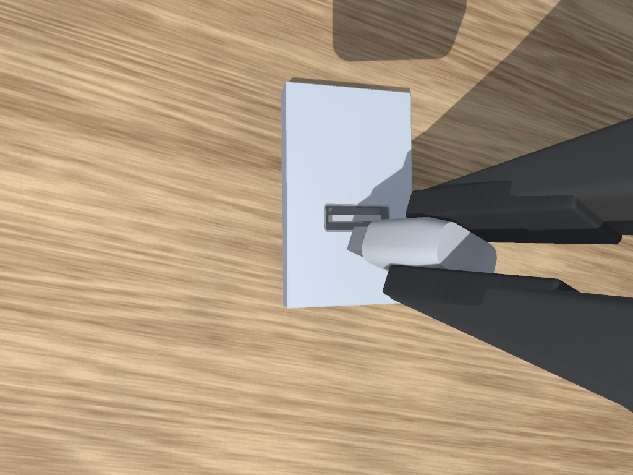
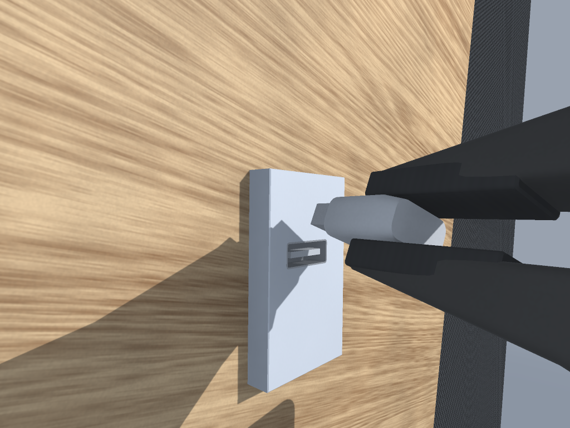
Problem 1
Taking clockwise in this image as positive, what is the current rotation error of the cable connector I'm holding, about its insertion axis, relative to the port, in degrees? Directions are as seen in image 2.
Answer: +21.4°

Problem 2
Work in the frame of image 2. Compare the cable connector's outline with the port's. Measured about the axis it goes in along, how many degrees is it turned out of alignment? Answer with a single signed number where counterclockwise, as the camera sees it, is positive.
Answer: -21.4 degrees

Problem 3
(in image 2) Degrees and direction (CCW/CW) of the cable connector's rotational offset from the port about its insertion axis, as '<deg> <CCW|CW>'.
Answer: 21.4 CW

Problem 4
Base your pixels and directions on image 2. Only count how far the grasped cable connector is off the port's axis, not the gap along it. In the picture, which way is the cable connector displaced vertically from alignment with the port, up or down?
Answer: Up

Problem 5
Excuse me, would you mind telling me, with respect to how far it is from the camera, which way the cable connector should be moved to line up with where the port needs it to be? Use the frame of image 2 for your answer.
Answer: Farther from the camera

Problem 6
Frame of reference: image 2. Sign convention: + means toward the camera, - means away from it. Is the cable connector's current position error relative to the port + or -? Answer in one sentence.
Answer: The error is +.

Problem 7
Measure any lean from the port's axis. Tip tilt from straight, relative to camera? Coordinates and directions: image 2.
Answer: 17.1° away from the camera.

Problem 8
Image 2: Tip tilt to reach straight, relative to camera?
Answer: 17.1° toward the camera.

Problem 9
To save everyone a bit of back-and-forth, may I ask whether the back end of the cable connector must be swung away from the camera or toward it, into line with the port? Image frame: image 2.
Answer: Away
